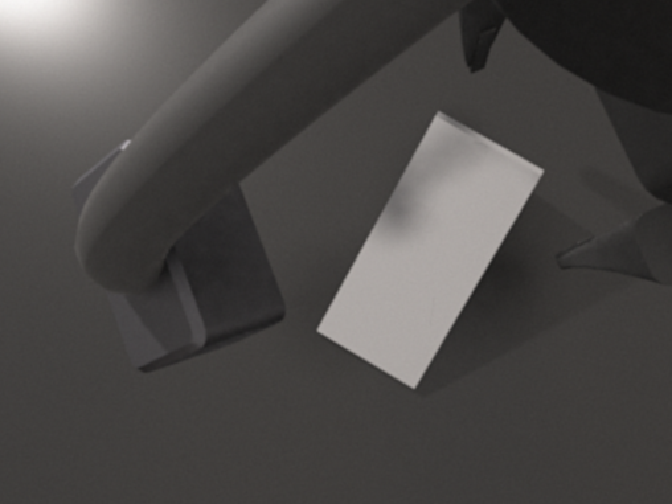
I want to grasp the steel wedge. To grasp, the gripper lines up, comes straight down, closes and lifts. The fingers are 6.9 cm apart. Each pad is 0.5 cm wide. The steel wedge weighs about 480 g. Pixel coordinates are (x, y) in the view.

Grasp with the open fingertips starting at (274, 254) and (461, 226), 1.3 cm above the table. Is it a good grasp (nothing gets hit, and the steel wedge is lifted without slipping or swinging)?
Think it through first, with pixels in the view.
Way in: a finger hits the steel wedge at (475, 215).
Answer: No.
